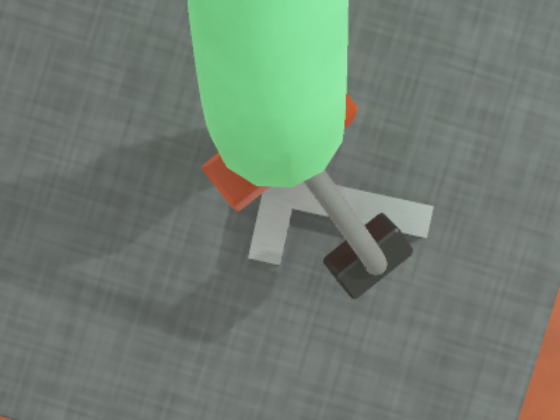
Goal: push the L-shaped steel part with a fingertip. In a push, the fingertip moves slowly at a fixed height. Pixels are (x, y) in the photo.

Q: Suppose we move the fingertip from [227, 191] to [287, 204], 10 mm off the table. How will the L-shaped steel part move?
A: It slides along with almost no turn.
